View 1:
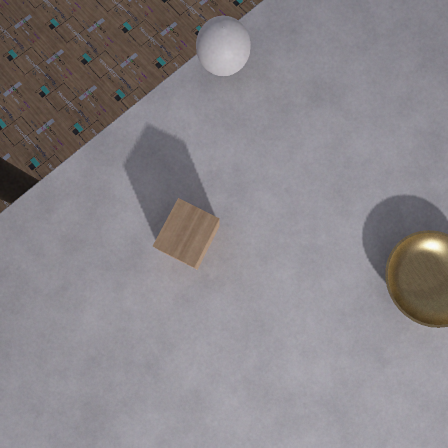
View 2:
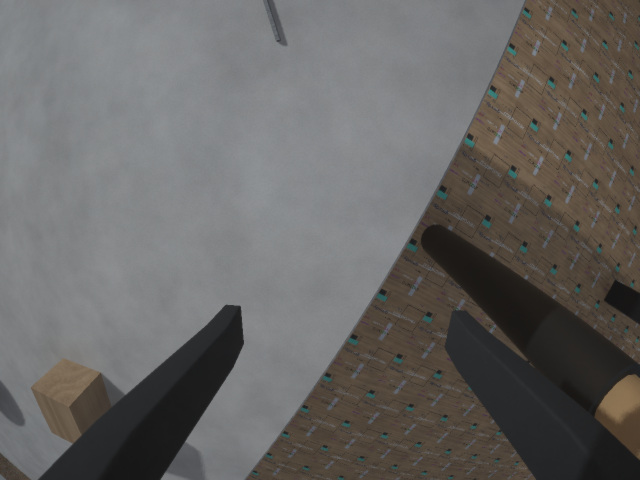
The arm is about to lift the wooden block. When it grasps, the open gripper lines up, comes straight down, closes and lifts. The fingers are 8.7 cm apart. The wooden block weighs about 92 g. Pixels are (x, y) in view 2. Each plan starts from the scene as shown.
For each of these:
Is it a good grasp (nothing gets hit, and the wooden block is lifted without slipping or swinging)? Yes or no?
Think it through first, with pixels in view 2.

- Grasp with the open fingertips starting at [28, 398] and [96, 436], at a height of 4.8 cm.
Way in: clear.
The fingers overlap it by 0.4 cm from their tips.
Width at the pads: 5.0 cm
Once gripped, the pads press on it head-on.
Weight: about 92 g
Center of mass: [74, 404], 0.1 cm horizontally from the middle of where it's gripped
The pads can hold that.
Answer: Yes

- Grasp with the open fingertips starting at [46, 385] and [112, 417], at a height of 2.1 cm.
Way in: clear.
The fingers overlap it by 3.1 cm from their tips.
Width at the pads: 4.9 cm
Once gripped, the pads press on it head-on.
Weight: about 92 g
Center of mass: [74, 404], 0.2 cm horizontally from the middle of where it's gripped
The pads can hold that.
Answer: Yes
